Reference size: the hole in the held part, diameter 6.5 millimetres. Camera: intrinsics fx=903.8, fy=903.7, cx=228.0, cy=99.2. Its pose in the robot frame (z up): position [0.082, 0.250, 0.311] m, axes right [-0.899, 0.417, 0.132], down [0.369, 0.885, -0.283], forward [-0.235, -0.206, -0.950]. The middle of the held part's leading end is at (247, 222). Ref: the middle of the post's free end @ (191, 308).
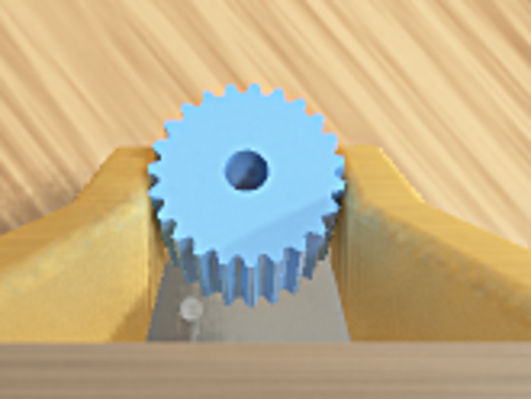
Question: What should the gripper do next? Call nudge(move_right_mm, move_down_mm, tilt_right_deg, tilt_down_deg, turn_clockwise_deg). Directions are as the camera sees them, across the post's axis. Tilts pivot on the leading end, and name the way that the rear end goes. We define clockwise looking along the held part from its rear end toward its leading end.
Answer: nudge(-6.3, -2.4, 6, -1, 0)

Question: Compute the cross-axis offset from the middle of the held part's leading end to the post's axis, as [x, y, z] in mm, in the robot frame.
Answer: [4.6, -4.9, -0.8]

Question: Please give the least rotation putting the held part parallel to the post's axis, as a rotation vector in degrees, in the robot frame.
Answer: [-2, -6, -1]

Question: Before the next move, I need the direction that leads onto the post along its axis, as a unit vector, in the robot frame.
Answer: [0.04, 0.19, -0.98]

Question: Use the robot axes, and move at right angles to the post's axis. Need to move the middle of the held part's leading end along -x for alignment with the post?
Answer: no
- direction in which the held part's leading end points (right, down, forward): [0.02, 0.45, 0.89]

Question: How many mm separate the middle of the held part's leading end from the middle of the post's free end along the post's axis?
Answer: Hard to tell from nearly end-on: roughly 56 to 78 mm. A side view would help.
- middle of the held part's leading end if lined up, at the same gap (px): (209, 208)
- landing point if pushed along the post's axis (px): (218, 320)
